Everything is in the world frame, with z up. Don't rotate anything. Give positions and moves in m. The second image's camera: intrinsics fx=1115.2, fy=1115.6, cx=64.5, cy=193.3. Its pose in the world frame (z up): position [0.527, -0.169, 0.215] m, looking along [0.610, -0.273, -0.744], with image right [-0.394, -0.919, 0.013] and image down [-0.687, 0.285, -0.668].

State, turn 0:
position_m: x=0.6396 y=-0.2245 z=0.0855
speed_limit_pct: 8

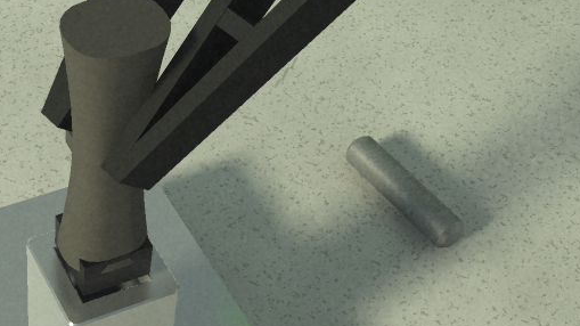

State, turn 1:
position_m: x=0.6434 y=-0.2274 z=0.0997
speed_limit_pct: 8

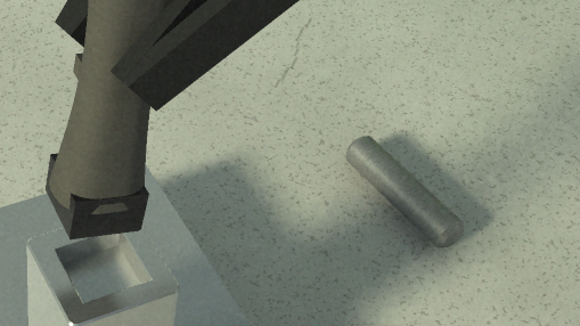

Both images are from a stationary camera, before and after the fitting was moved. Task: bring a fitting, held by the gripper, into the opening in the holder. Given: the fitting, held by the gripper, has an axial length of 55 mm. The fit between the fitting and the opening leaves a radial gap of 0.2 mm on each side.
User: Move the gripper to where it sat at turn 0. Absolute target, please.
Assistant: x=0.6396 y=-0.2245 z=0.0855
